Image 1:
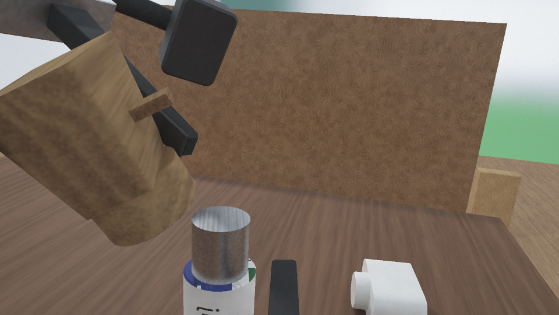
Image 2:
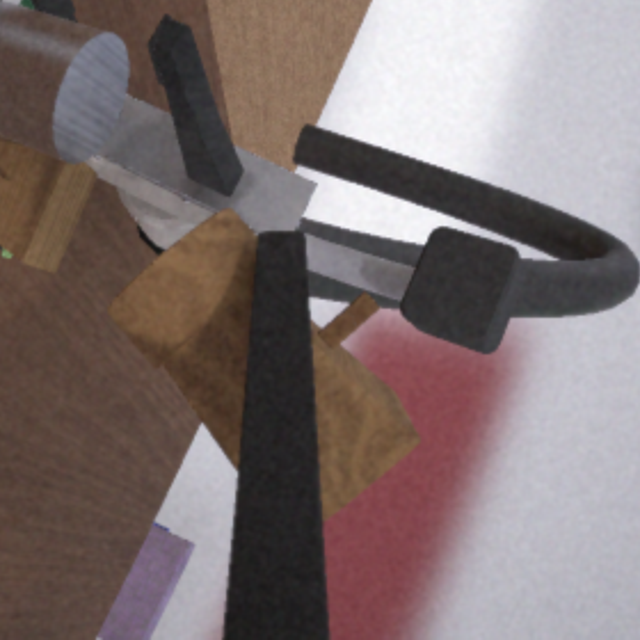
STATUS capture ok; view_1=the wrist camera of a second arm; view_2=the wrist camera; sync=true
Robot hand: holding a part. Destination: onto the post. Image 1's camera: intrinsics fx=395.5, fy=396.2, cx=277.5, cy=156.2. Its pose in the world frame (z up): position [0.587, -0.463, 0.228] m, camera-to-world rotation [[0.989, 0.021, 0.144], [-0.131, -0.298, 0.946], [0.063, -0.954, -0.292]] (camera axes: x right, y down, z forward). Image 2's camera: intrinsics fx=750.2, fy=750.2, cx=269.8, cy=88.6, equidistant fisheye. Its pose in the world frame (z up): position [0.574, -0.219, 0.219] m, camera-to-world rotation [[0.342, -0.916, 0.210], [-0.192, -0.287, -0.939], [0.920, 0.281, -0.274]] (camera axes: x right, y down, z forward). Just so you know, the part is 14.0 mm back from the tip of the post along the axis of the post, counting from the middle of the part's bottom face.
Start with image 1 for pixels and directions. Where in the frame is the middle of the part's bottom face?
(154, 210)
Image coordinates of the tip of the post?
(221, 218)
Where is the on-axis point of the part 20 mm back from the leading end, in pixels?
(116, 158)
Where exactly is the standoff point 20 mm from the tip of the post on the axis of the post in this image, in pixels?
(222, 168)
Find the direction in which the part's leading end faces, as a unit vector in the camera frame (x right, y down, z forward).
[0.40, 0.79, 0.47]
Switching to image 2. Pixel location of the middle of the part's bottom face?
(169, 260)
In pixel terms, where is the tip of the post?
(93, 99)
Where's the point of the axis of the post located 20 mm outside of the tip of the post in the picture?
(203, 136)
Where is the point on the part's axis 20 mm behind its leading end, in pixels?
(242, 344)
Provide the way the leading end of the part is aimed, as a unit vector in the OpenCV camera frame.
[-0.66, -0.72, 0.19]
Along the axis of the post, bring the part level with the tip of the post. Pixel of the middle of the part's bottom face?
(103, 233)
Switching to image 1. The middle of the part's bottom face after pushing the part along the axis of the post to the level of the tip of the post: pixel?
(155, 250)
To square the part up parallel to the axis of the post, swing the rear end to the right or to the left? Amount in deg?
29° right
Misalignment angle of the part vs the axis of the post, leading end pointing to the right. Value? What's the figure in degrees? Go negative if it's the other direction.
29
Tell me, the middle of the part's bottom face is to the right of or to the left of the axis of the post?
Left
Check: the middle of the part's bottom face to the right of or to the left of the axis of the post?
Left
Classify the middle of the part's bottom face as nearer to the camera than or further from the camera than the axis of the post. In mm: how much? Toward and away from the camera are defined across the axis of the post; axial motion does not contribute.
21.4 mm nearer
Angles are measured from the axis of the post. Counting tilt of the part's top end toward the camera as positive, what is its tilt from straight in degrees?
8°
